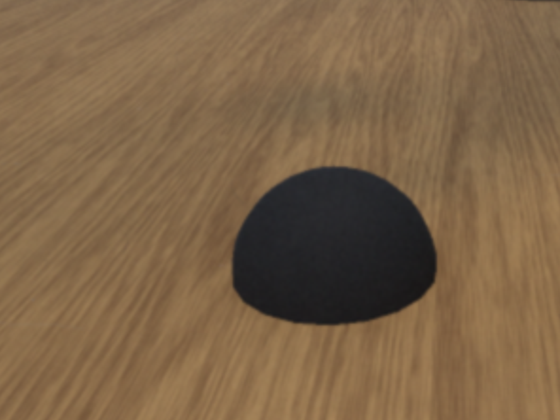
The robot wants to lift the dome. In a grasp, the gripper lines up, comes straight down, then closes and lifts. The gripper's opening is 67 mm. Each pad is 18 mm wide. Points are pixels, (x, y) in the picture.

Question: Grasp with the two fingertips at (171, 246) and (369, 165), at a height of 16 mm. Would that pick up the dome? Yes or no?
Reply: No
